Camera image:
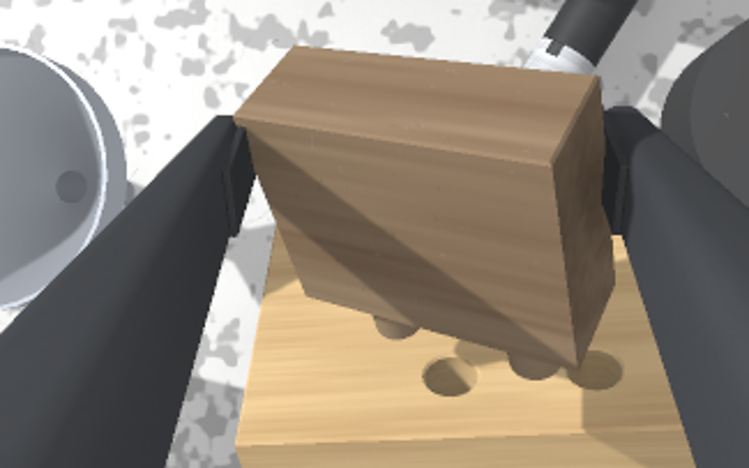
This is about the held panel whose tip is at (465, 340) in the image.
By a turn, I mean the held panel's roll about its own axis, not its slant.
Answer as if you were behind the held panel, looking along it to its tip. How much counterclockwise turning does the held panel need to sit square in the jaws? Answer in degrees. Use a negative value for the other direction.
+26.0
